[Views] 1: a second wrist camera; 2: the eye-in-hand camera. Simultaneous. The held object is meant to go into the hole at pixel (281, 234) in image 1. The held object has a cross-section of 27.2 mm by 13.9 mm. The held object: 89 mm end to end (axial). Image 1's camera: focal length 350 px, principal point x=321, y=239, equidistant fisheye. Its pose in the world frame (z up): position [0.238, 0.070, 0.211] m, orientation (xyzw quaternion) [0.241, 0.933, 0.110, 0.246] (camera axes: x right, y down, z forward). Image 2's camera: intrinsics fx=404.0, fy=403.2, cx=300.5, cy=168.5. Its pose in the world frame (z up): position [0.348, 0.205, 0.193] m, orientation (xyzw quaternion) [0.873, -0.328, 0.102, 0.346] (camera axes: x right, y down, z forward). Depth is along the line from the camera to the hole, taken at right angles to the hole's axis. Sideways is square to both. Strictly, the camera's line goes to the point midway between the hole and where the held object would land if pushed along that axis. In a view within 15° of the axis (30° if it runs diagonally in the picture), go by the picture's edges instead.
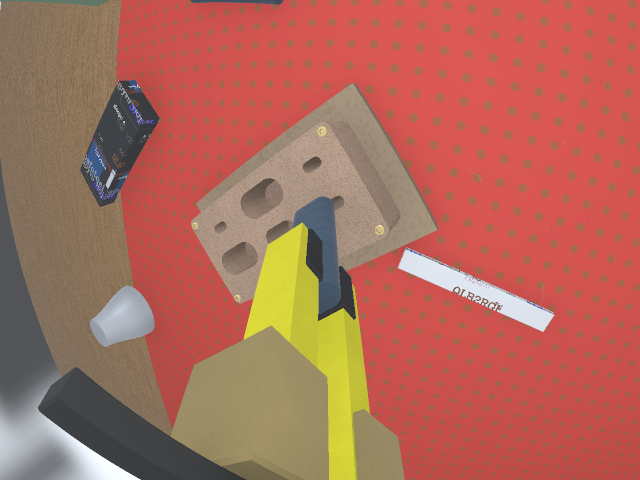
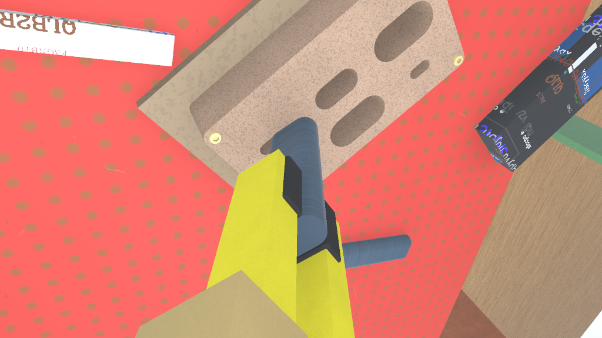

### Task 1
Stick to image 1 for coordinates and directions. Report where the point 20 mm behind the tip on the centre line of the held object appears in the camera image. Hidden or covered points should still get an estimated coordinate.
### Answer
x=313, y=226
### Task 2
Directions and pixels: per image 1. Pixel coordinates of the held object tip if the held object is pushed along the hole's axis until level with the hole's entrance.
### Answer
x=317, y=210
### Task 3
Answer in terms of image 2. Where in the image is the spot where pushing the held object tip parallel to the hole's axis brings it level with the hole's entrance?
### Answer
x=290, y=131
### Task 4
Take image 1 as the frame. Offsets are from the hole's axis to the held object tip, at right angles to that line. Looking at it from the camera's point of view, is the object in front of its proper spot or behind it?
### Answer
front
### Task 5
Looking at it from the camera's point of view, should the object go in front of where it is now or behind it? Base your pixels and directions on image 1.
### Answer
behind
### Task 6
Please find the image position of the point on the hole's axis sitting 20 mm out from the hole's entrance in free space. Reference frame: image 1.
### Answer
x=265, y=244
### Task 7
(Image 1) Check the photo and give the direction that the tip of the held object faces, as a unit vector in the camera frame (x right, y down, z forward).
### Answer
[0.00, -0.47, 0.88]
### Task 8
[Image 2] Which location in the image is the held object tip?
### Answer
x=294, y=135
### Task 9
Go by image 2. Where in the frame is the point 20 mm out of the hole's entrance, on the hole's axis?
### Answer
x=355, y=105
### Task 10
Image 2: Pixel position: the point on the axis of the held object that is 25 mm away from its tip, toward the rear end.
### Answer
x=293, y=156
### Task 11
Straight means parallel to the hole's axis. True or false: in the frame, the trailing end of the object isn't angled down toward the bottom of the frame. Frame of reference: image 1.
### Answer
False
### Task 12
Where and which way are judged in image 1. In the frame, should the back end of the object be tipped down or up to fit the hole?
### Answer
up
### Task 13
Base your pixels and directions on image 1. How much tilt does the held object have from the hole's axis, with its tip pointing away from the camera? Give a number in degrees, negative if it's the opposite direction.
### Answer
+16
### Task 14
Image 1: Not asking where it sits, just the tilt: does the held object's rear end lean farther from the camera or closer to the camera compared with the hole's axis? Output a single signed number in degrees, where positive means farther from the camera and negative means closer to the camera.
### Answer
-16
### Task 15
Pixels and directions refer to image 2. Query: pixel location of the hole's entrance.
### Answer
x=336, y=89
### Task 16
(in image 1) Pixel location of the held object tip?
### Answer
x=313, y=212
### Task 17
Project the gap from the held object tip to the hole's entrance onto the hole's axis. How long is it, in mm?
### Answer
4.9 mm
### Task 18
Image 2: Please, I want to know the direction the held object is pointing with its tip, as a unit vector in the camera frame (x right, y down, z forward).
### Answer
[0.00, -0.47, 0.88]
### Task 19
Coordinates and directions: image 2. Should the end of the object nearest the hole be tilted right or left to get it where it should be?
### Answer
left
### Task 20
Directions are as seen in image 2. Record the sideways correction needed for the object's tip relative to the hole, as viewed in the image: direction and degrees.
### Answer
Left, 13°
